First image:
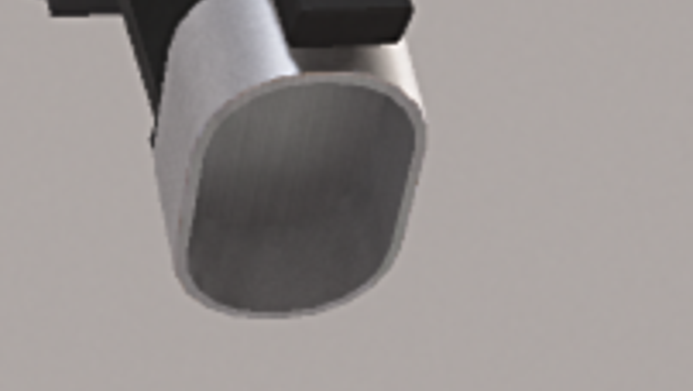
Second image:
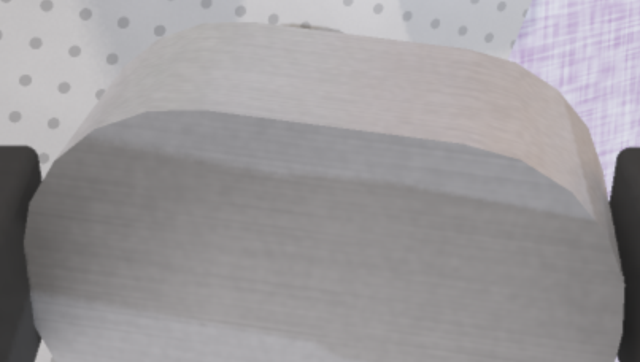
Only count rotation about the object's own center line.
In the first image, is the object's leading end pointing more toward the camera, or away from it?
toward
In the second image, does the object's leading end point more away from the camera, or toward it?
away
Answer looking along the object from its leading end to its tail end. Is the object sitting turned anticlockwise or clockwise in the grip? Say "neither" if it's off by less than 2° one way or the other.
anticlockwise
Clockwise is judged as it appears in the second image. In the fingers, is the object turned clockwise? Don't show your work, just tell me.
yes
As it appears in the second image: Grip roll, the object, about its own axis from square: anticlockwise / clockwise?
clockwise
